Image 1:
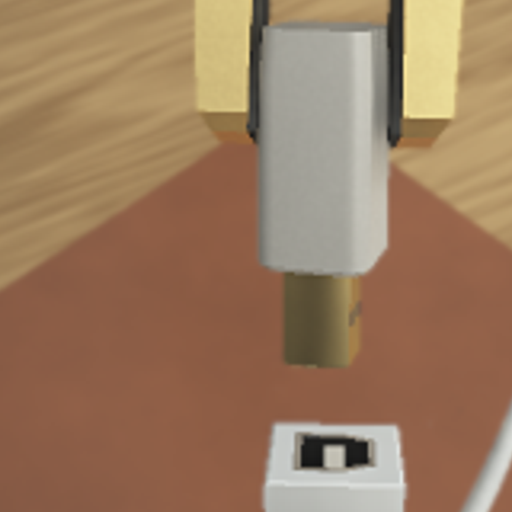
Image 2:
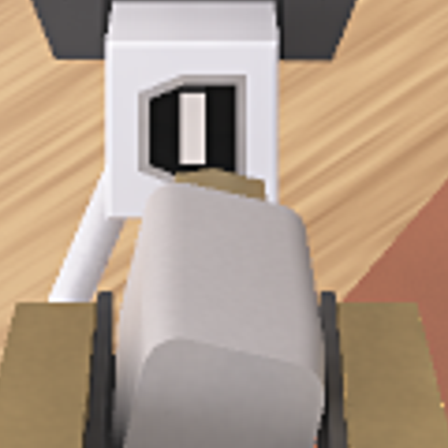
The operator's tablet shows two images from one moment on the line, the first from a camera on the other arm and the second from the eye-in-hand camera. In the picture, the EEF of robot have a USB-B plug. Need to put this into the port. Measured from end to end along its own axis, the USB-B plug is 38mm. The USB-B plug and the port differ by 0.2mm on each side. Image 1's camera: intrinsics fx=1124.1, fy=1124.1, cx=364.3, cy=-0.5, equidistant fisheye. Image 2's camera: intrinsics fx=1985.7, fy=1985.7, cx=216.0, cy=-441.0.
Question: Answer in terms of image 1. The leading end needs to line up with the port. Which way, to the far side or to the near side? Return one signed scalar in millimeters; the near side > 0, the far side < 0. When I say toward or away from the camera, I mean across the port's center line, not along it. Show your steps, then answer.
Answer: Image 1: leading end at (323, 356), port at (334, 452)
Image 2: leading end at (210, 215), port at (192, 131)
Let g be the gap along the axis, d the offset away from image 1's camera, and s the offset to the right in image 1
s ≈ -1.5 mm
In image 1 it looks 11.2 mm out along the axis: 0.9 g + 0.44 d = 11.2
In image 2 it looks 6.7 mm out along the axis: 0.32 g + 0.95 d + 0.02 s = 6.7
Solving: g = 10.8 mm, d = 3.5 mm
Answer: 3.5
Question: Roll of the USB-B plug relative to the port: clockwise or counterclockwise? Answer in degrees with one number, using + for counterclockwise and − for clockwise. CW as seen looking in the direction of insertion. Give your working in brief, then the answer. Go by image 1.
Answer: Across its leading end, its midline runs from (292, 353) to (354, 359)
Matched to the port, that would run from (291, 356) to (355, 357)
So it's rolled about 13° clockwise
Answer: -13
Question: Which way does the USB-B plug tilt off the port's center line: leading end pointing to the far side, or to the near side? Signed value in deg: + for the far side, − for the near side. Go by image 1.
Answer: 0
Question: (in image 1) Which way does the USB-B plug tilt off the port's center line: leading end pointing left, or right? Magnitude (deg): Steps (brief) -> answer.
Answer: Leading end at (323, 356)
30 mm back along its center line: (325, 101)
If it were straight, that would be at (329, 101)
The difference has a component of 3.5 px left
At about 9.07 px/mm, that's 3.5 / 9.07 = 0.4 mm
Its tail end leans asin(0.4 / 30) = 1° that way, so its leading end points right
Answer: right, 1 deg
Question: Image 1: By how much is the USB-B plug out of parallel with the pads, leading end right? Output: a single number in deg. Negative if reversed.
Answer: 1
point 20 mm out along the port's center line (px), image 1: (338, 291)
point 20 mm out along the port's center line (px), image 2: (190, 217)
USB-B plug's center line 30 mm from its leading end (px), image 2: (216, 385)
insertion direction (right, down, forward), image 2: [0.00, -0.05, 1.00]
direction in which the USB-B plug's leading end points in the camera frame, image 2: [-0.02, -0.05, 1.00]
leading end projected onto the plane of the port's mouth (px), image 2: (210, 169)
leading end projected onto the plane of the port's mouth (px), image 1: (321, 439)
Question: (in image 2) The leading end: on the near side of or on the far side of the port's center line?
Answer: far side
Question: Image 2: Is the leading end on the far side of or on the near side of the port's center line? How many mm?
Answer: far side, 3.4 mm
